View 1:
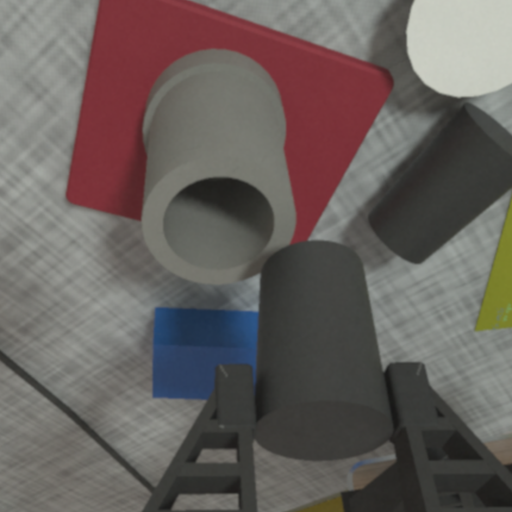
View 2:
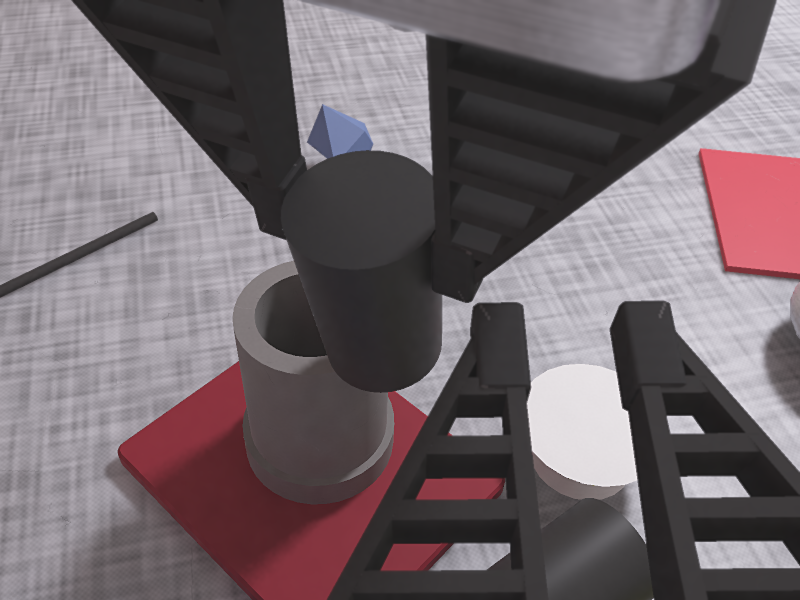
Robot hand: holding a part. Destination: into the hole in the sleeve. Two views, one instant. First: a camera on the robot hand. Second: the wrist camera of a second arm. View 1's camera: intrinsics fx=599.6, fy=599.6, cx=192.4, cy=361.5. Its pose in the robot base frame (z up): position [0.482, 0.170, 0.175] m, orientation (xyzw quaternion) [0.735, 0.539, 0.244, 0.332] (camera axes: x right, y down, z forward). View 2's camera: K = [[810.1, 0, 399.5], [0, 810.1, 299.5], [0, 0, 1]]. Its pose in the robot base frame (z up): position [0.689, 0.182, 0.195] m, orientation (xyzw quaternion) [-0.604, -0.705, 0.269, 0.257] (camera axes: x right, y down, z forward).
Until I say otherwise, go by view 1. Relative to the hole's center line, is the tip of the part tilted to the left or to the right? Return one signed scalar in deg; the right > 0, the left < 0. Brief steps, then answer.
Tip at [311, 276]
30 mm back along its center line: [318, 385]
If it were straight, that would be at [330, 372]
The difference has a component of 12.3 px to the left
At about 4.94 px/mm, that's 12.3 / 4.94 = 2.5 mm
Its rear end leans asin(2.5 / 30) = 5° that way, so its tip points to the right
=> 5

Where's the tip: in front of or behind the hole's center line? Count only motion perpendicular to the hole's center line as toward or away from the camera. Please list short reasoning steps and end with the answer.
View 1: tip at [311, 276], hole at [218, 226]
View 2: tip at [384, 342], hole at [312, 312]
Let g be the gap along the axis, d the offset away from view 1's camera, and s the offset to the right in view 1
s ≈ 20.1 mm
In view 1 it looks 12.7 mm out along the axis: 0.59 g + 0.8 d - 0.09 s = 12.7
In view 2 it looks -7.1 mm out along the axis: 0.68 g - 0.68 d - 0.27 s = -7.1
Solving: g = 9.0 mm, d = 11.5 mm
=> behind

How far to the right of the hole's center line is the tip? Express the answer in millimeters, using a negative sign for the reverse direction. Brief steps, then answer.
Tip at [311, 276], hole at [218, 226]
Gap along the axis ≈ 9.0 mm
Pushed straight in, it lands at [306, 251]
Its miss has a component of 83.9 px to the right
Scale that way ≈ 4.18 px/mm
Offset = 83.9 / 4.18 = 20.1 mm
=> 20.1

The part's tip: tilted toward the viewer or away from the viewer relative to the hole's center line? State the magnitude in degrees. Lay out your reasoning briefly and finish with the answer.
If it were straight, the part would be seen about 42° from end-on
It's seen about 50° from end-on
Its rear end leans 50 - 42 = 8° away from the viewer, so its tip points toward the viewer
=> 8 degrees toward
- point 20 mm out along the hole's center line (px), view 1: [221, 282]
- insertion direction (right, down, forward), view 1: [0.00, -0.75, 0.66]
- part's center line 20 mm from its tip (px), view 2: [374, 283]
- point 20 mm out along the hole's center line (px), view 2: [308, 248]
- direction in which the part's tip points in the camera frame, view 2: [0.08, 0.60, 0.80]
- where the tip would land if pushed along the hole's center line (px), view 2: [383, 369]

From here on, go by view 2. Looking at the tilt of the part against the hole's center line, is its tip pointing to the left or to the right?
right

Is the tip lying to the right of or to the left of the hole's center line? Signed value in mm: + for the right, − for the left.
15.6

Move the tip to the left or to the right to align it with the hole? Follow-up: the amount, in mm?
15.6 mm left
